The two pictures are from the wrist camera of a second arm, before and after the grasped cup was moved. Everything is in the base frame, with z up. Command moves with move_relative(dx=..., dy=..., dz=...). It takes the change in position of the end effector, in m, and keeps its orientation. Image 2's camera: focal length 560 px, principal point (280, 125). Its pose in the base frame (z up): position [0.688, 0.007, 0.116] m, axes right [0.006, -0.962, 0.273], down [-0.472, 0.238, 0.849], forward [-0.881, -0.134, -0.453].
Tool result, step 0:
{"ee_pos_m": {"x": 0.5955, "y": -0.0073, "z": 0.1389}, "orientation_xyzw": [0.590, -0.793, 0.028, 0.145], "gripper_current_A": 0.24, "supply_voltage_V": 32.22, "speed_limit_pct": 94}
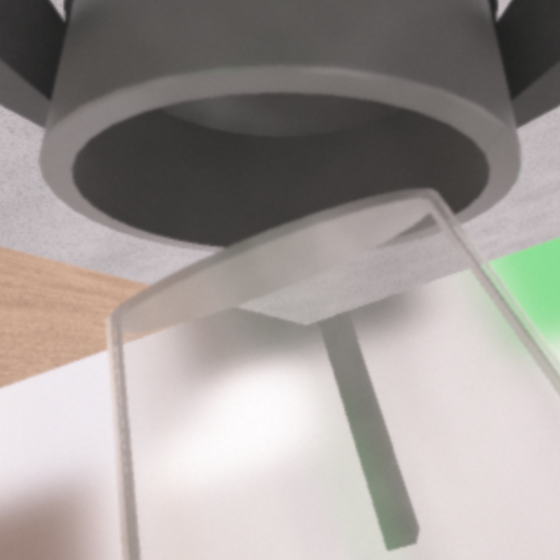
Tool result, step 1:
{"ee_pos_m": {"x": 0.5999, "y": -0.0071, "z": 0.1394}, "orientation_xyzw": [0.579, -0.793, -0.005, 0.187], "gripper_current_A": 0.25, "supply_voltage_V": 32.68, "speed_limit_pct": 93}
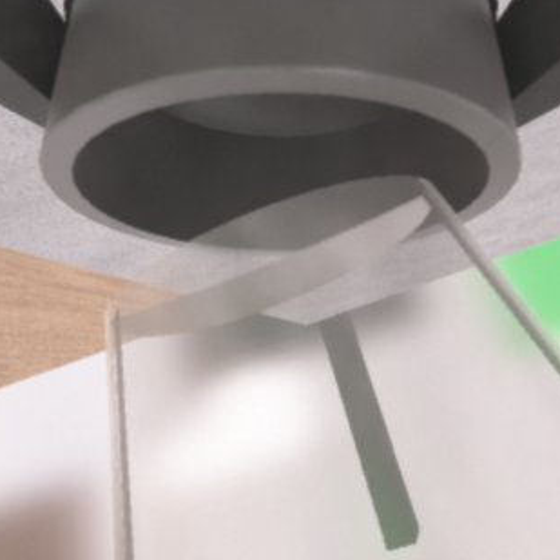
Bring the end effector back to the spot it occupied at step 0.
move_relative(dx=-0.0044, dy=-0.0002, dz=-0.0005)
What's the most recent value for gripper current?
0.25 A
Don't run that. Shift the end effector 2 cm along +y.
move_relative(dx=0.0000, dy=0.0200, dz=0.0000)
